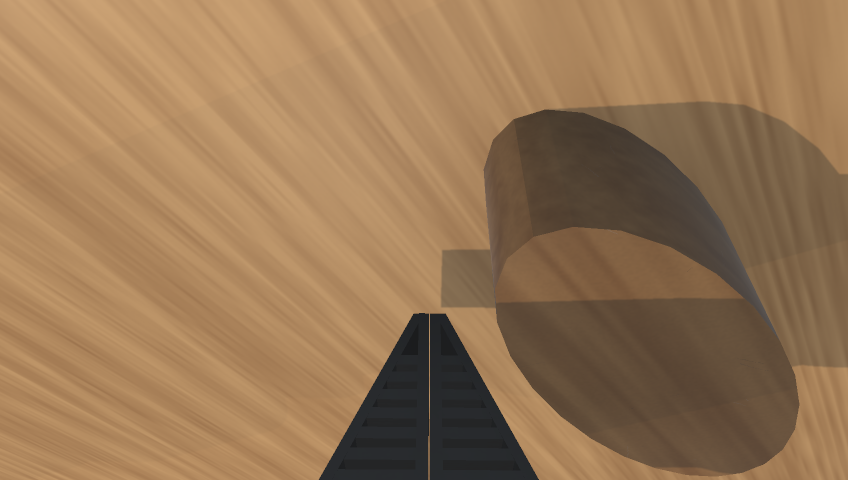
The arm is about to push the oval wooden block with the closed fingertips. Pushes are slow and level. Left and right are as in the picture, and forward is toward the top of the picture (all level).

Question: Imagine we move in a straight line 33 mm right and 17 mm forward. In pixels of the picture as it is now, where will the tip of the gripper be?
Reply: [596, 283]

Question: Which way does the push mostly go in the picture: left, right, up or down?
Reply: right

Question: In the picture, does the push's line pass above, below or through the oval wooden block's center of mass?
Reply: Above it

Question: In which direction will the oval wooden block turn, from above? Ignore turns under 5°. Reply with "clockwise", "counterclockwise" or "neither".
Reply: clockwise
